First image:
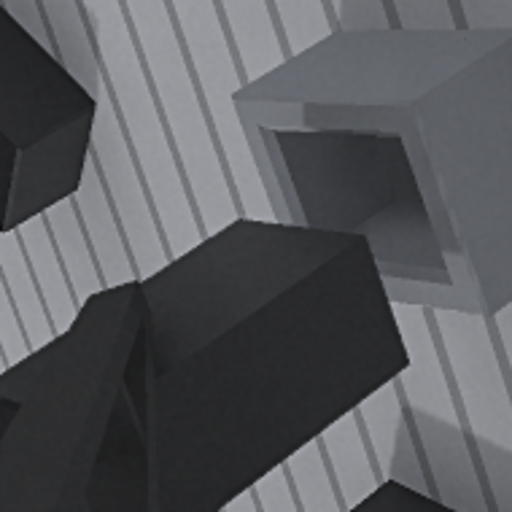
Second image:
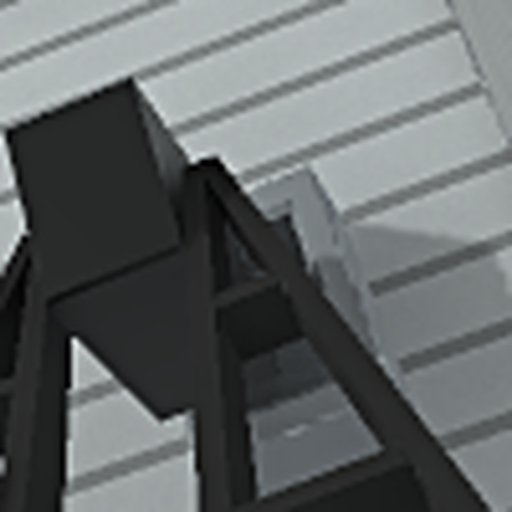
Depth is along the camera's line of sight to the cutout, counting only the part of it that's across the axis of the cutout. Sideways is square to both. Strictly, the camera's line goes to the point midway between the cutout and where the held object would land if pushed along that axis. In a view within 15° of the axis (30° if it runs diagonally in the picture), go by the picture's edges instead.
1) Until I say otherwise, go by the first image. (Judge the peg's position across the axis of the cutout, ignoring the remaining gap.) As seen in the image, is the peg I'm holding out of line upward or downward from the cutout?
downward

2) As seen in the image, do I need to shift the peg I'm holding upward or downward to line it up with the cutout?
upward
